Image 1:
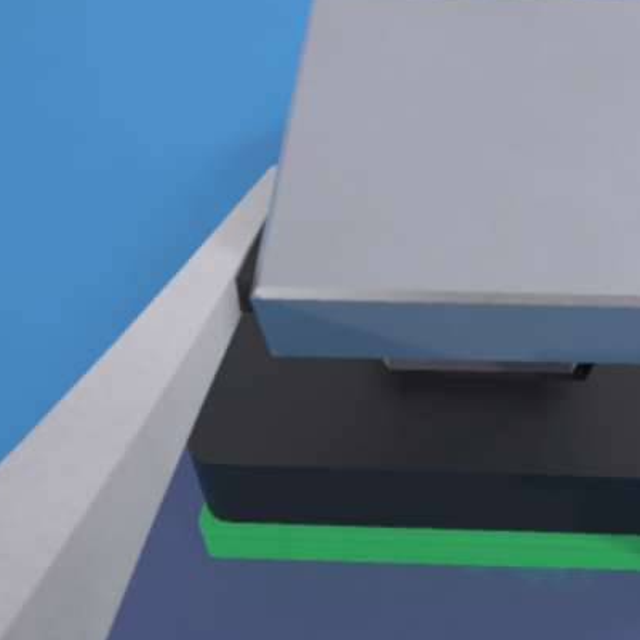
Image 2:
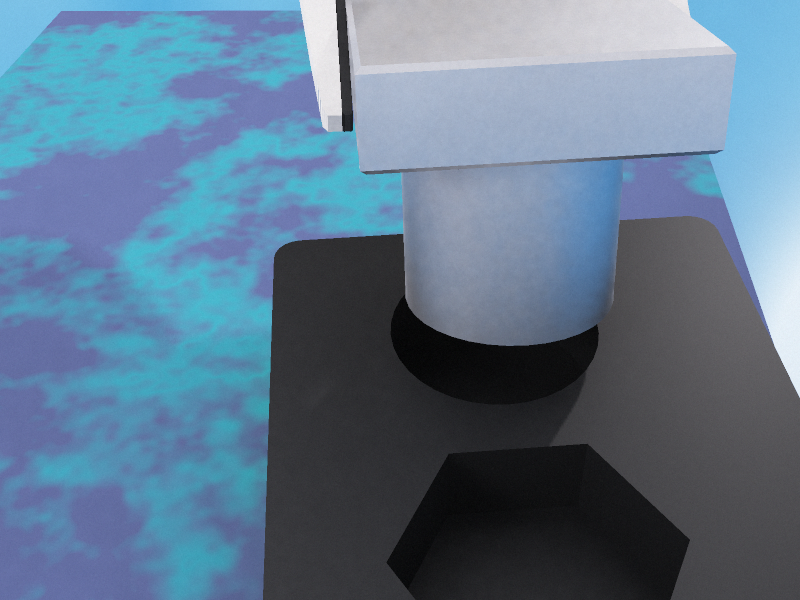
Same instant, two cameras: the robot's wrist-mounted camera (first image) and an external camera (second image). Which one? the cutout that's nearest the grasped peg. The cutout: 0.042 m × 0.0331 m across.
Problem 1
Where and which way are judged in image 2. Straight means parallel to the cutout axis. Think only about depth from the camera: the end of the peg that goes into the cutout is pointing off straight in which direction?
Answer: Toward the camera

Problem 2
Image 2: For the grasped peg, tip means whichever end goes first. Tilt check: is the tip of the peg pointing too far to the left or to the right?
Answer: right

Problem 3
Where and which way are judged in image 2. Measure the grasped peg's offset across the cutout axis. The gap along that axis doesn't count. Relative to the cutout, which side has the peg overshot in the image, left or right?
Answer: Right

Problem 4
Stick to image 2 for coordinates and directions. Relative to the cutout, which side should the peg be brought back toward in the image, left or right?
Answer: Left

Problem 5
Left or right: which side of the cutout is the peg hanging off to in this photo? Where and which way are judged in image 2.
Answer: right

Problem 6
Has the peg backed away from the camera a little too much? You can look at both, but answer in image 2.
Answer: Yes

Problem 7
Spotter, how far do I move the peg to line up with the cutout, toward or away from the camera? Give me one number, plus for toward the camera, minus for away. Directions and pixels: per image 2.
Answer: +3.1 mm
